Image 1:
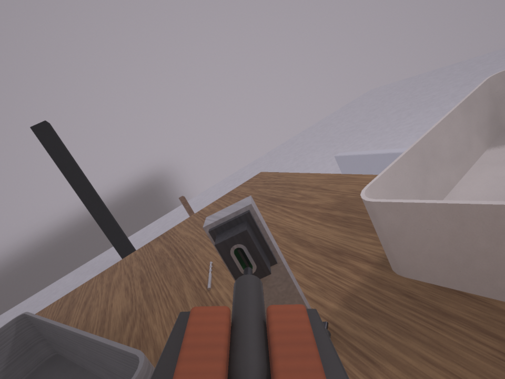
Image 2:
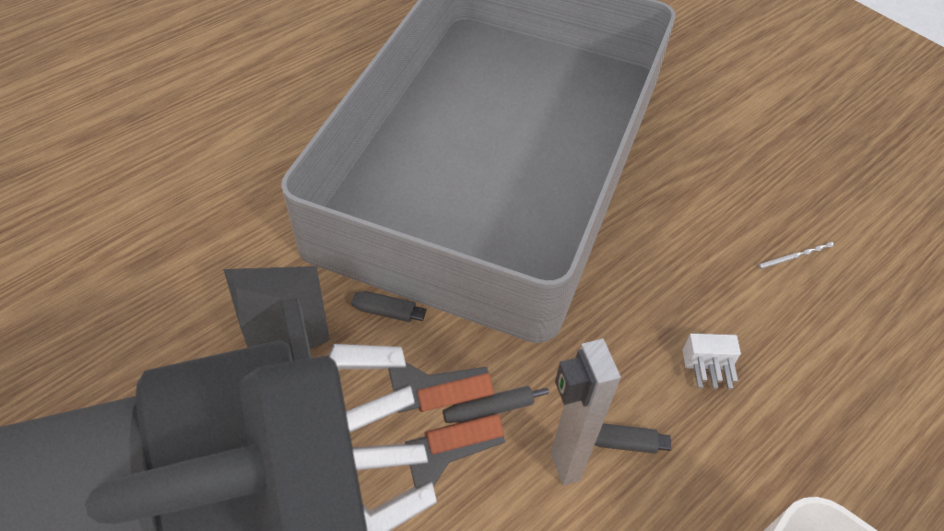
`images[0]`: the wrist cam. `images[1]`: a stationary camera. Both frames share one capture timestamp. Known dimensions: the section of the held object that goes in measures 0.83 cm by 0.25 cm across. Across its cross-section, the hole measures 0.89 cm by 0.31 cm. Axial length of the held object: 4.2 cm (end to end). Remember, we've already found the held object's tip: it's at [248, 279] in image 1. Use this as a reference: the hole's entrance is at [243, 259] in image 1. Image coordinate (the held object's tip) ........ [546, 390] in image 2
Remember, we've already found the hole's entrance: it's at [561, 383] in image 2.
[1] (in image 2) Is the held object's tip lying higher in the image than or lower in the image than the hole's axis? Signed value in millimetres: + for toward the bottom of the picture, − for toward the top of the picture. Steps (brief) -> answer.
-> Tip at [546, 390], hole at [561, 383]
Gap along the axis ≈ 6.1 mm
Pushed straight in, it lands at [560, 387]
Its miss has a component of 3.3 px toward the bottom of the picture
Scale that way ≈ 2.56 px/mm
Offset = 3.3 / 2.56 = 1.3 mm
=> 1.3
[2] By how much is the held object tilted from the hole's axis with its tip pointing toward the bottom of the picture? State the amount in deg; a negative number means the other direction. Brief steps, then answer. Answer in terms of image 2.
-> Tip at [546, 390]
30 mm back along its center line: [473, 409]
If it were straight, that would be at [473, 409]
The difference has a component of 0.0 px toward the top of the picture
At about 2.61 px/mm, that's 0.0 / 2.61 = 0.0 mm
Its back end leans asin(0.0 / 30) = 0° that way
=> 0
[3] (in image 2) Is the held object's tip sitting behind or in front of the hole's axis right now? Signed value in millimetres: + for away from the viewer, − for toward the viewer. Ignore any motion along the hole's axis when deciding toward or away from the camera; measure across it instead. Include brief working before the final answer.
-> Image 2: tip at [546, 390], hole at [561, 383]
Image 1: tip at [248, 279], hole at [243, 259]
Let g be the gap along the axis, d the offset away from image 2's camera, and s the offset downward in image 2
s ≈ 1.3 mm
In image 2 it looks 6.7 mm out along the axis: 0.96 g + 0.27 d = 6.7
In image 1 it looks 5.5 mm out along the axis: 0.48 g + 0.88 d - 0.05 s = 5.5
Solving: g = 6.1 mm, d = 3.0 mm
=> 3.0
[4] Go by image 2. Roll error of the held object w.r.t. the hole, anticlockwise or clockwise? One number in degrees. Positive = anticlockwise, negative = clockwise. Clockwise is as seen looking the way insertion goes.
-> -27
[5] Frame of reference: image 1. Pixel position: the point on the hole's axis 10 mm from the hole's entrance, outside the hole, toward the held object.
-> [243, 277]
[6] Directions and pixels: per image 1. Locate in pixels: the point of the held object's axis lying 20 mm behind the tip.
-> [248, 328]
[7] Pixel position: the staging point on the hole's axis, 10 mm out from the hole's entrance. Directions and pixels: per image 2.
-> [537, 389]
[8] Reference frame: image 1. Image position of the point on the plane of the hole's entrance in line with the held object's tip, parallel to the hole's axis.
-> [248, 268]
